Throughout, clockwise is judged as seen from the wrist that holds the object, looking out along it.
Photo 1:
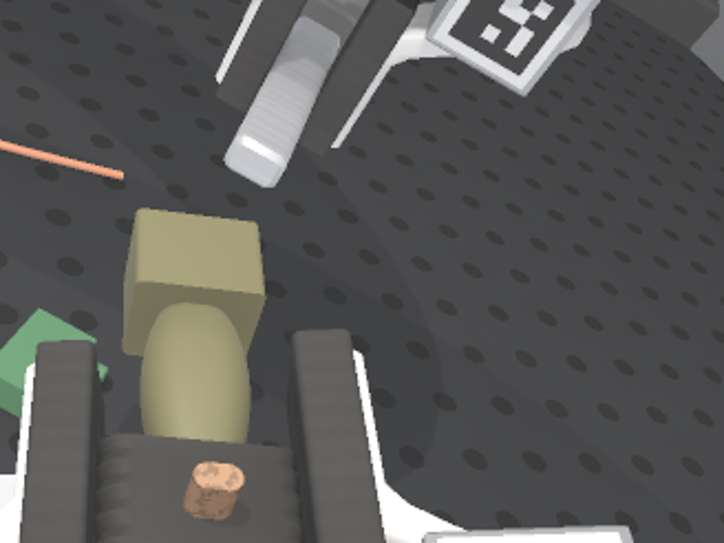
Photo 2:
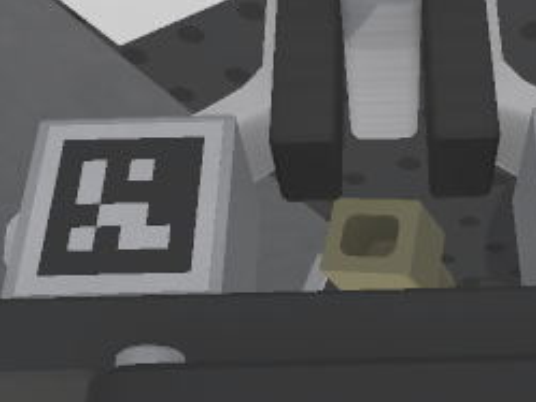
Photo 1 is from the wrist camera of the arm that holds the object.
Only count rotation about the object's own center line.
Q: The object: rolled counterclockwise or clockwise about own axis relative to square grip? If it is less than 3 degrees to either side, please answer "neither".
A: Clockwise

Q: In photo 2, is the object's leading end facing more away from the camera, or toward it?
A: Toward
